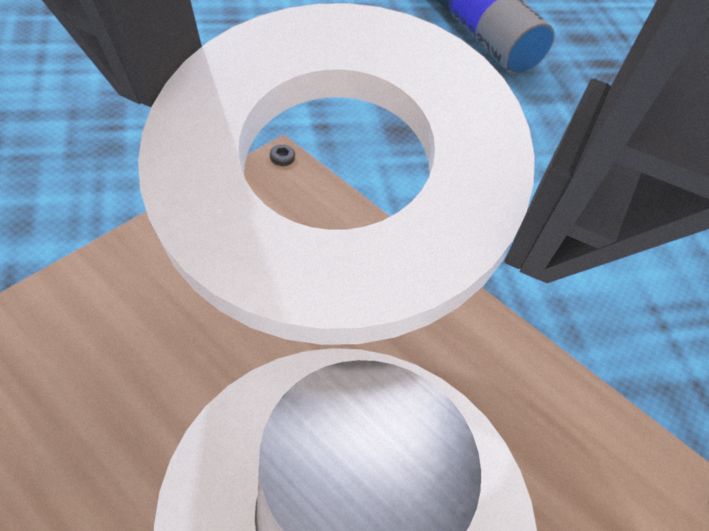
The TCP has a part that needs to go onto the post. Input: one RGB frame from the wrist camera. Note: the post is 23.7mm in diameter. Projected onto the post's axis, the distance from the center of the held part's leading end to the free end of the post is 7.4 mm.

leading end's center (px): (336, 169)
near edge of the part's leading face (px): (296, 341)
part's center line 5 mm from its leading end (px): (336, 146)
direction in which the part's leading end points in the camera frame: [-0.01, 0.45, 0.89]
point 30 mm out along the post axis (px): (432, 293)
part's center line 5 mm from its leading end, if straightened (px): (341, 140)
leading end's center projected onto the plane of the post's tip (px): (331, 208)
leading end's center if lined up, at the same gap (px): (382, 428)
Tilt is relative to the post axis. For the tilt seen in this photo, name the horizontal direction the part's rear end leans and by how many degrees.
Left, 4°
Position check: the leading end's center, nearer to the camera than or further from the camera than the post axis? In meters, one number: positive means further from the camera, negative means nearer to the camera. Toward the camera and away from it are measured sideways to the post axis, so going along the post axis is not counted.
+0.0344
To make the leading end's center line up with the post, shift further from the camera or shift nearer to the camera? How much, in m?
0.0344 m nearer
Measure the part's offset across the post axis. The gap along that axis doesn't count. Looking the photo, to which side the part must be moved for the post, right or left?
Right
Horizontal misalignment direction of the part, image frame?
left
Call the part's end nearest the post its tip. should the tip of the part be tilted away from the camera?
no
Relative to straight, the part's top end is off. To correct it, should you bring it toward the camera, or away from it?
away
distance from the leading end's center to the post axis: 0.0361 m
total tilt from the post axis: 13°
